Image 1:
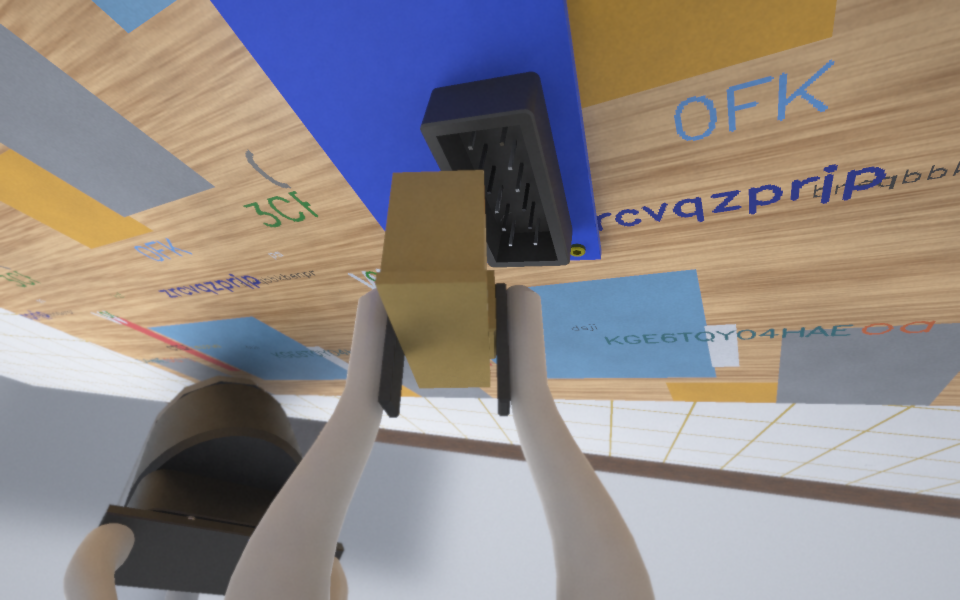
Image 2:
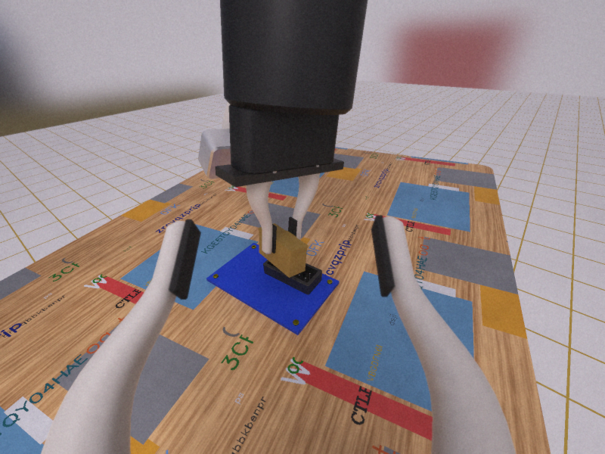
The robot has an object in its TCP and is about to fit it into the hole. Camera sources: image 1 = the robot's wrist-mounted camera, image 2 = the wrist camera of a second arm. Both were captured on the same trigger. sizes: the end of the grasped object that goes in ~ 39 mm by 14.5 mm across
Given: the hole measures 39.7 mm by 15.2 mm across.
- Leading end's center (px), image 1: [449, 244]
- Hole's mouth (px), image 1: [505, 207]
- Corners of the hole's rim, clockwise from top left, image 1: [435, 136], [519, 124], [558, 260], [496, 262]
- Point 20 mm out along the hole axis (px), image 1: [490, 291]
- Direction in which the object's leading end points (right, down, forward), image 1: [0.00, -0.86, 0.51]
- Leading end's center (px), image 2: [280, 261]
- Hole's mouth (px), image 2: [291, 266]
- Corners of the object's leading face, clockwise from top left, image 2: [258, 252], [274, 247], [304, 271], [289, 278]
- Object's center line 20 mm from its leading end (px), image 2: [282, 238]
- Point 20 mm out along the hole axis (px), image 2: [290, 247]
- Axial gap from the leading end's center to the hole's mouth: 11.0 mm
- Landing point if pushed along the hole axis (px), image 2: [282, 272]
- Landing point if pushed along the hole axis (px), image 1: [459, 201]
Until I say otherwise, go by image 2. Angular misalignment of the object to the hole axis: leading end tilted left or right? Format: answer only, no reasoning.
Left
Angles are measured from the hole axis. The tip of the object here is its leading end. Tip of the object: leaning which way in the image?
Left
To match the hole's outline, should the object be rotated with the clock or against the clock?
against
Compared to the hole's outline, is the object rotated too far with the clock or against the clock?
with
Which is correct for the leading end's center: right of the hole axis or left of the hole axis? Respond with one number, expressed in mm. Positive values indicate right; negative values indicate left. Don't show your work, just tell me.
-8.1
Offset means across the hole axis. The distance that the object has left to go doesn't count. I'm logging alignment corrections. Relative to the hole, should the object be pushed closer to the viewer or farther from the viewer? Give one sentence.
It should be pushed farther from the viewer.
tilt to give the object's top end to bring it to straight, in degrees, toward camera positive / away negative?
+7°
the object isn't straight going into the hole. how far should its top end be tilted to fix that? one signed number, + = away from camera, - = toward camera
-7°
